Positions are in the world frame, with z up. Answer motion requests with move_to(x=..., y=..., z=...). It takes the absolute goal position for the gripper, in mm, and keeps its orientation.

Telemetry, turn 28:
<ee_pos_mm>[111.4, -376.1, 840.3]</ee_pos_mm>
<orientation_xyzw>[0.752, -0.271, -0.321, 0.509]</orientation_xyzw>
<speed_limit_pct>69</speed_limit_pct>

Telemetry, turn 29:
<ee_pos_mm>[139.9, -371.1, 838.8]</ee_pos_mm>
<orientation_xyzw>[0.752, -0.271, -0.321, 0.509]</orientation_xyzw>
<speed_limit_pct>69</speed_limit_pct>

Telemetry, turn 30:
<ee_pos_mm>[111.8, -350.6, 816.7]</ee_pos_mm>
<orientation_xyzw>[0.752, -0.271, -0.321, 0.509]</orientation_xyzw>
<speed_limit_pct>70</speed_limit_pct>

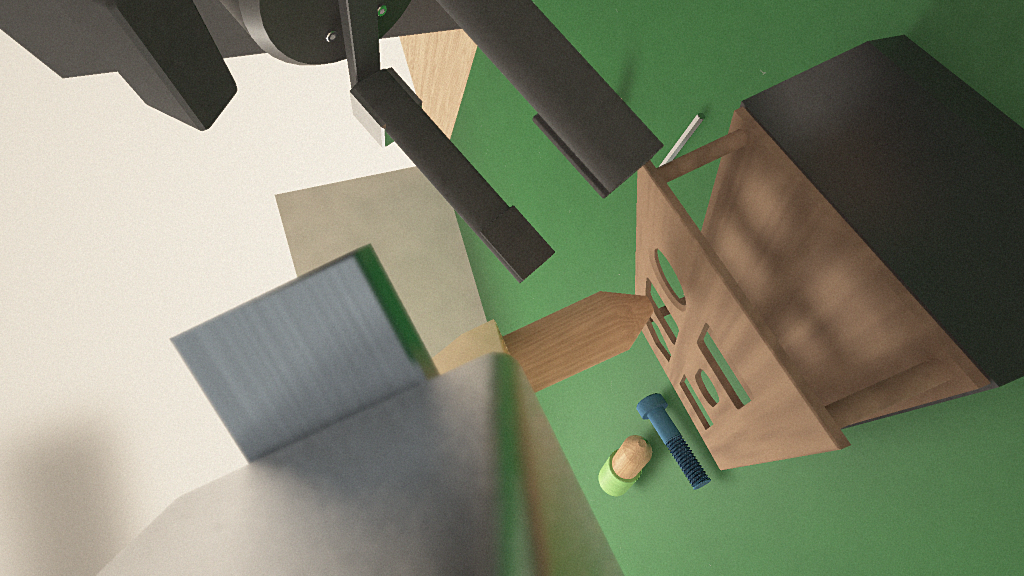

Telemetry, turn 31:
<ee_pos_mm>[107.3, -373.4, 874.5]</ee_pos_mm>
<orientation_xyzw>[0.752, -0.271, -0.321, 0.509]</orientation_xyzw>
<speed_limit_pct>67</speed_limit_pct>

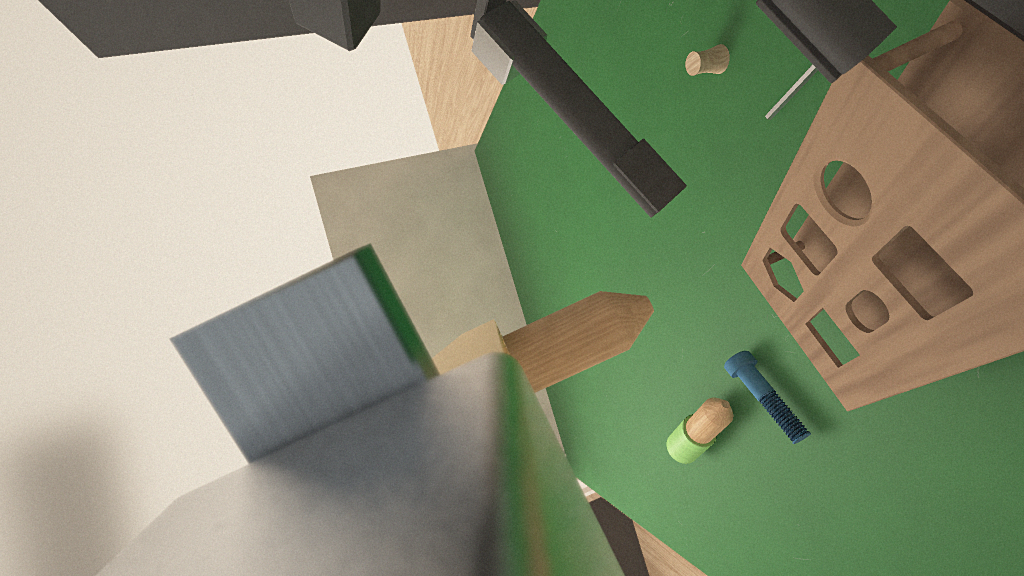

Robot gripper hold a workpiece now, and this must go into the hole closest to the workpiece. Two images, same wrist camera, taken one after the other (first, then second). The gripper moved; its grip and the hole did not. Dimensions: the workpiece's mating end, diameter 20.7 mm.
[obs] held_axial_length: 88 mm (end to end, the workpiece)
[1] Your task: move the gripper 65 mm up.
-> move_to(x=107.3, y=-373.4, z=939.5)

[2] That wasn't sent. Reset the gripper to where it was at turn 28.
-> move_to(x=111.4, y=-376.1, z=840.3)
